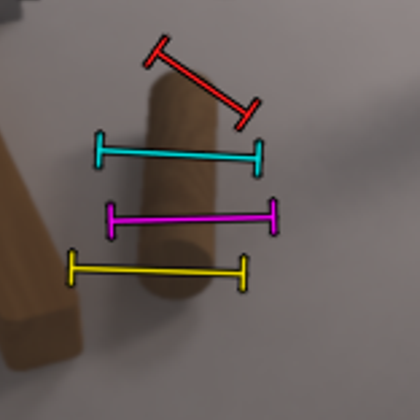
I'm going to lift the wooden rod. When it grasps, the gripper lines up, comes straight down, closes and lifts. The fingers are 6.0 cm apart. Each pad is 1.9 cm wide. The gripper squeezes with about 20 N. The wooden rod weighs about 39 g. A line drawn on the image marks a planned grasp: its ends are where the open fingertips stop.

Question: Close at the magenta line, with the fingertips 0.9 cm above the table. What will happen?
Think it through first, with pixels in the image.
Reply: Open fingertips: (111, 221) and (273, 217)
Way in: clear.
The fingers overlap it by 1.9 cm from their tips.
Width at the pads: 2.7 cm
Once gripped, the pads press on it head-on.
Weight: about 39 g
Center of mass: (179, 178), 1.8 cm horizontally from the middle of where it's gripped
The pads can hold that.
Answer: It's held firmly, and lifts cleanly.
